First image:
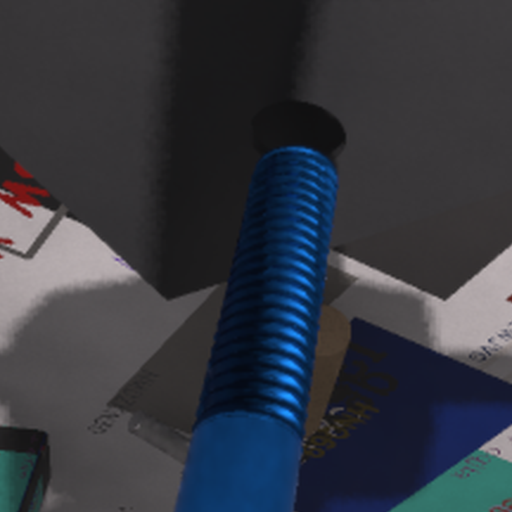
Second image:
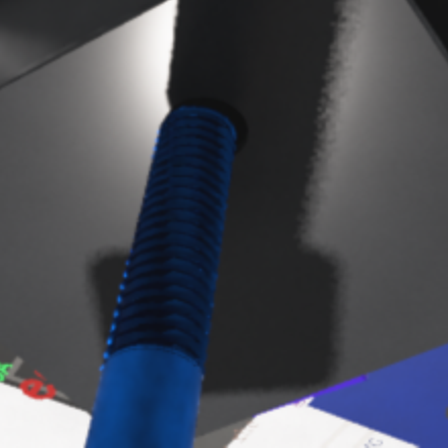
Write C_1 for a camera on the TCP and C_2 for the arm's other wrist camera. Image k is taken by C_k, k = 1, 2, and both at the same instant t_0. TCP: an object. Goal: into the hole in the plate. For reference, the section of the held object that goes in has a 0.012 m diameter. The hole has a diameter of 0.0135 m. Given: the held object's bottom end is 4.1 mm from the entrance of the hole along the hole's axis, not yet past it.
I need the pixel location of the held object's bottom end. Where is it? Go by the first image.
[296, 174]
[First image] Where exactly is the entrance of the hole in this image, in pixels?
[297, 136]
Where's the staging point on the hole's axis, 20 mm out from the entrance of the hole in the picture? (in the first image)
[274, 253]
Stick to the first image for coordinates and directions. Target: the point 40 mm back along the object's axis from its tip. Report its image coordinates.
[246, 447]
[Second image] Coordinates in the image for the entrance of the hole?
[205, 130]
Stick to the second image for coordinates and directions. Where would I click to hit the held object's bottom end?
[198, 132]
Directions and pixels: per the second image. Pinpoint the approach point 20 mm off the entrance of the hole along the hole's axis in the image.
[188, 227]
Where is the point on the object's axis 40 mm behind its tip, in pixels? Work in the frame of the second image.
[152, 377]
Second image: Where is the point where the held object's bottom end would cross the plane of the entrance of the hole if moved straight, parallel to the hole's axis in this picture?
[201, 114]
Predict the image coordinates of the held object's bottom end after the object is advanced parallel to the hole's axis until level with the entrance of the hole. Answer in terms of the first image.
[300, 152]
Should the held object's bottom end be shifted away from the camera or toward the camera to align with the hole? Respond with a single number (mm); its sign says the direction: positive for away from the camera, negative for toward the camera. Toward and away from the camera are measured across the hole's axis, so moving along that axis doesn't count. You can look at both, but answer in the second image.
3.1
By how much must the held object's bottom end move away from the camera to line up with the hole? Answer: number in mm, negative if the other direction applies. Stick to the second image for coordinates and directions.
3.1
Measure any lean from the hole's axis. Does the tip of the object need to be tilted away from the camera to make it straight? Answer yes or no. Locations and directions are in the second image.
yes
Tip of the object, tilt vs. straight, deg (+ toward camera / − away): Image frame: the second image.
3°
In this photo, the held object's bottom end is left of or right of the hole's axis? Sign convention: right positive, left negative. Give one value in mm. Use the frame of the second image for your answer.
-1.1
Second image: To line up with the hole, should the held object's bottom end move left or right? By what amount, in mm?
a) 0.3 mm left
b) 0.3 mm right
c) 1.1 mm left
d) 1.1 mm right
d
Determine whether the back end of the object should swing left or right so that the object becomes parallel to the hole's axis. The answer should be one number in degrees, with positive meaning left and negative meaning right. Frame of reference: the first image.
0
